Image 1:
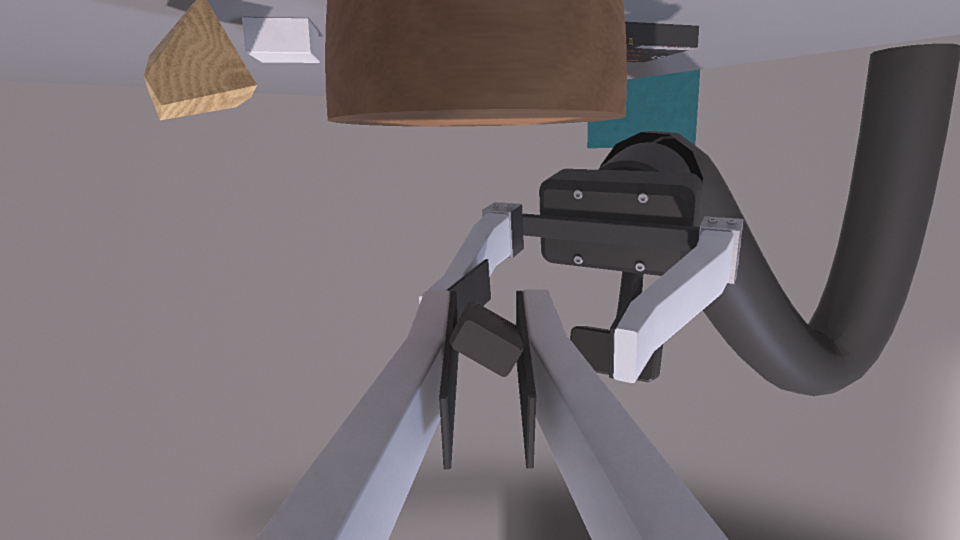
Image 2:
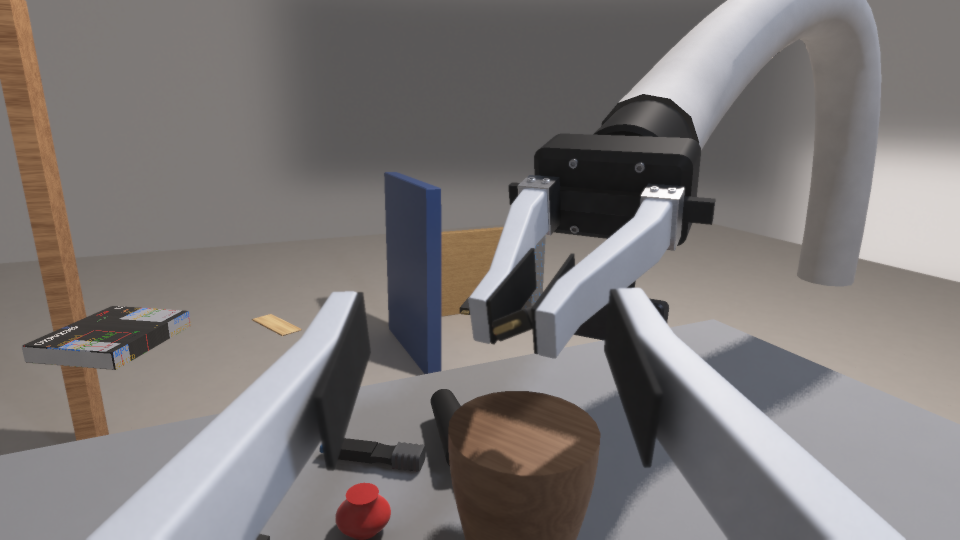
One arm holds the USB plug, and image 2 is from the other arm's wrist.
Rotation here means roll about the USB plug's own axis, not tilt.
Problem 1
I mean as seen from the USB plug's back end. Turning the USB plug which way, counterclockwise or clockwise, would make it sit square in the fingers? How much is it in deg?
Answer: counterclockwise, 30°

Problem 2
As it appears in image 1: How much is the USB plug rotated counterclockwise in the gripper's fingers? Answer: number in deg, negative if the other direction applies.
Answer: -30

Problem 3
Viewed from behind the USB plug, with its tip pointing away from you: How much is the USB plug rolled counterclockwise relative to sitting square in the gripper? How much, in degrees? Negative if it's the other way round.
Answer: -30
